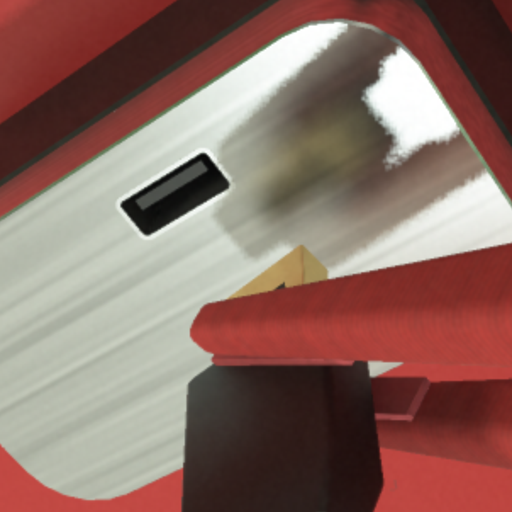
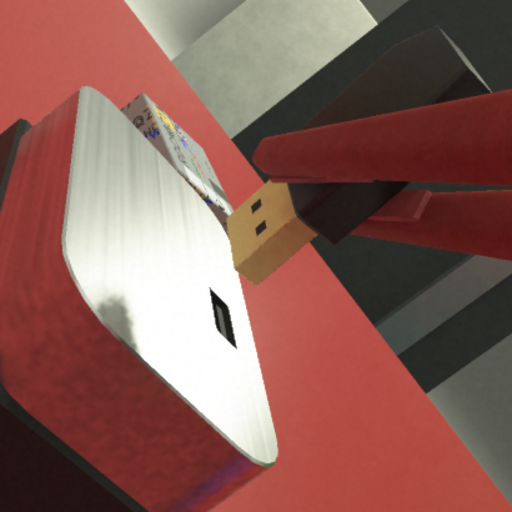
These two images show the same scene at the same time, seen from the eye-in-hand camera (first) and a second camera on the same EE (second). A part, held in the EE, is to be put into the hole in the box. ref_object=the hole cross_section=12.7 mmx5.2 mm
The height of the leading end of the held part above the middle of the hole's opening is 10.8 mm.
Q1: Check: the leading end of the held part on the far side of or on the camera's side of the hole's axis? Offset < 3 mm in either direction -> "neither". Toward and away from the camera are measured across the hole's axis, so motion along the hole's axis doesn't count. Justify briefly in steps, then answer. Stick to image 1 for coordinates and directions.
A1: Image 1: tip at (271, 287), hole at (174, 195)
Image 2: tip at (240, 251), hole at (222, 317)
Let g be the gap along the axis, d the offset away from image 1's camera, and s the offset to the right in image 1
s ≈ 13.3 mm
In image 1 it looks 4.8 mm out along the axis: 0.52 g + 0.85 d - 0.08 s = 4.8
In image 2 it looks 7.2 mm out along the axis: 0.96 g + 0.11 d - 0.25 s = 7.2
Solving: g = 10.9 mm, d = 0.2 mm
So: neither
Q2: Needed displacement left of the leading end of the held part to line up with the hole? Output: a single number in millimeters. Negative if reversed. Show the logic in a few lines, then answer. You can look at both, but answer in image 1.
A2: Tip at (271, 287), hole at (174, 195)
Gap along the axis ≈ 10.8 mm
Pushed straight in, it lands at (285, 236)
Its miss has a component of 117.8 px right
Scale that way ≈ 8.87 px/mm
Offset = 117.8 / 8.87 = 13.3 mm
So: 13.3
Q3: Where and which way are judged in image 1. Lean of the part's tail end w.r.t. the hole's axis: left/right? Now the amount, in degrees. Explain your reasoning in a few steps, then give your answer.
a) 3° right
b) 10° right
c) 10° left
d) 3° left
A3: Tip at (271, 287)
30 mm back along its center line: (278, 484)
If it were straight, that would be at (223, 472)
The difference has a component of 56.6 px right
At about 11.43 px/mm, that's 56.6 / 11.43 = 5.0 mm
Its tail end leans asin(5.0 / 30) = 10° that way, so its tip points left
So: b
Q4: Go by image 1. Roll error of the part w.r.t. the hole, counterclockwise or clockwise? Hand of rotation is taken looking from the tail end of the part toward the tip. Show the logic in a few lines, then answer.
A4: Across its tip, its midline runs from (229, 318) to (315, 255)
Matched to the hole, that would run from (226, 315) to (318, 259)
So it's rolled about 5° counterclockwise
So: Counterclockwise
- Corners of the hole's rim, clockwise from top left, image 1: (117, 203), (204, 149), (232, 186), (146, 237)
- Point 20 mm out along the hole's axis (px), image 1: (134, 290)
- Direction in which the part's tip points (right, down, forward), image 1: [0.01, -0.62, 0.78]
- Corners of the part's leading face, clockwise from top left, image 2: (224, 218), (247, 235), (256, 287), (232, 269)
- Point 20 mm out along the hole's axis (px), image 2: (327, 238)
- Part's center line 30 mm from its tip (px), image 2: (406, 107)
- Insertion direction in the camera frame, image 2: [-0.79, 0.60, 0.13]
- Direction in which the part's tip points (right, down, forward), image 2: [-0.72, 0.63, 0.28]
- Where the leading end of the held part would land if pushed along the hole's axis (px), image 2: (179, 298)
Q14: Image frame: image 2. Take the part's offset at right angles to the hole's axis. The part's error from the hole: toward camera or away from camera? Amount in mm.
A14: Toward camera, 11.9 mm.
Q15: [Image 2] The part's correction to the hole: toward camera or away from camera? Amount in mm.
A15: Away from camera, 11.9 mm.
